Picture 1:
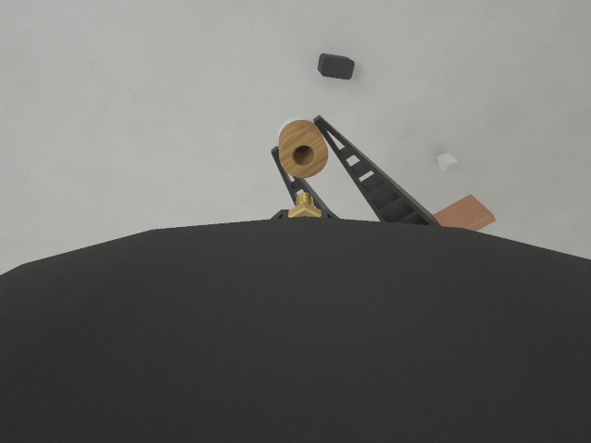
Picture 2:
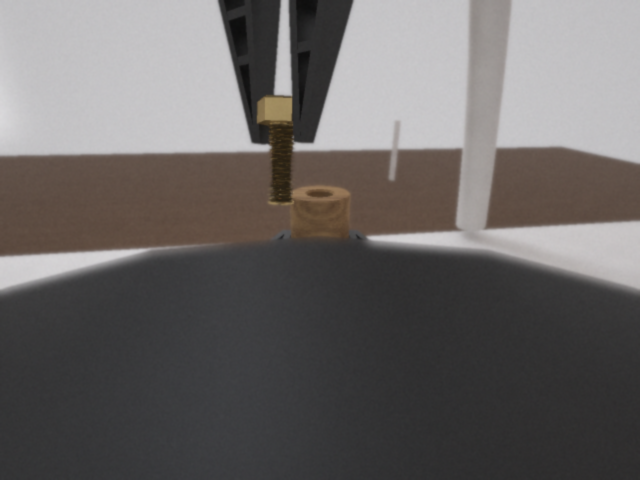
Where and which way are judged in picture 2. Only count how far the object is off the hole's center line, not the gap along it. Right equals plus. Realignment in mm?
12.5 mm
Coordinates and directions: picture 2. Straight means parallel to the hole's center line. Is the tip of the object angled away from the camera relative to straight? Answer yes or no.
no
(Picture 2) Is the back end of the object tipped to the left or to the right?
right
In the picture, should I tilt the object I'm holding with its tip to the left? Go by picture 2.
No
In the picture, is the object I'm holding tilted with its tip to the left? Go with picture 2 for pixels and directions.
Yes
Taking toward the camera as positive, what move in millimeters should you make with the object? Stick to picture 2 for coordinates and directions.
-16.6 mm
